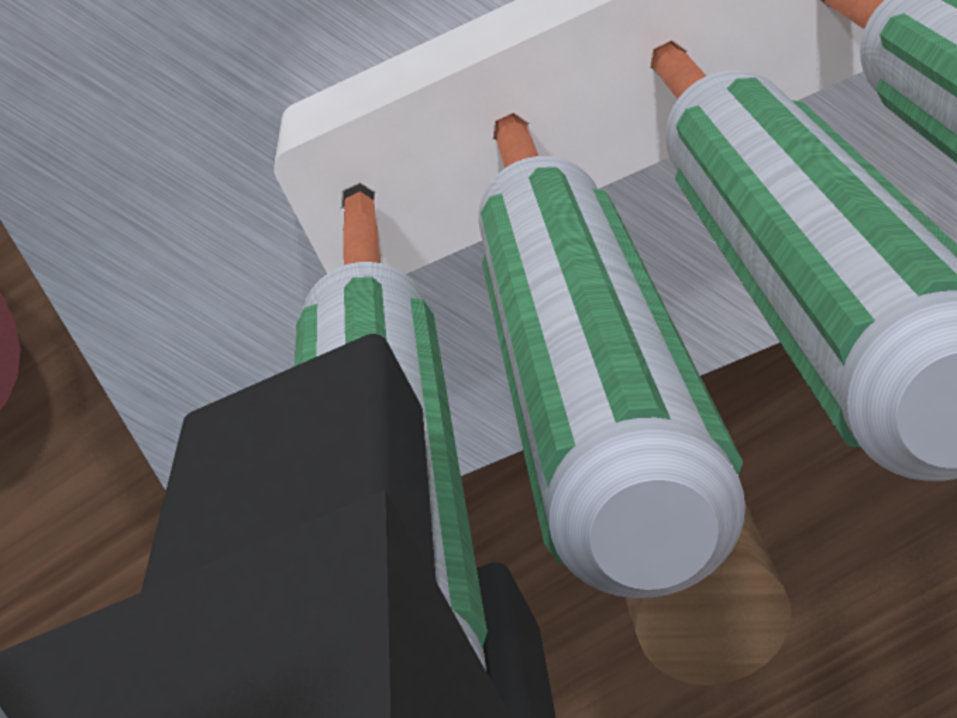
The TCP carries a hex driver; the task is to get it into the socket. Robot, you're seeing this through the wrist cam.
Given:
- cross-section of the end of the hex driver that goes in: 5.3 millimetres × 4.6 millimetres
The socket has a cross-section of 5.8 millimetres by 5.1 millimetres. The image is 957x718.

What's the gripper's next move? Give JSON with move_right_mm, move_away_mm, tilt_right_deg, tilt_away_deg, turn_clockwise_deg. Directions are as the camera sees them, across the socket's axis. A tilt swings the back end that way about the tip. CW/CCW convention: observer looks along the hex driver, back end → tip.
{"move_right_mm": 0.0, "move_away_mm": 0.0, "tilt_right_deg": -1, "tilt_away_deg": 0, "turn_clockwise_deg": 0}

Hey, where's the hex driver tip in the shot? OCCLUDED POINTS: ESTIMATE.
[358, 206]

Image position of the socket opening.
[358, 201]

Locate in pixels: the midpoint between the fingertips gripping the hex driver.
[366, 525]

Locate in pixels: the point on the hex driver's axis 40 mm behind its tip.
[364, 309]

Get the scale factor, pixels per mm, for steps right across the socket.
6.3

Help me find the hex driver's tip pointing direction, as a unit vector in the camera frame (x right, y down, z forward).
[-0.02, -0.33, 0.94]

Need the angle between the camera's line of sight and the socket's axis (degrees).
20.1 degrees

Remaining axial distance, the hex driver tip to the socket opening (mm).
2.6 mm

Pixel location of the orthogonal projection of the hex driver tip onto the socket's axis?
[358, 206]

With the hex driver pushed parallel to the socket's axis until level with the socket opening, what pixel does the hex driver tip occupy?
[358, 201]

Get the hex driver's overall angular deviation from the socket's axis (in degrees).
1.0 degrees

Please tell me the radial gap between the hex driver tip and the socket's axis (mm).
0.0 mm
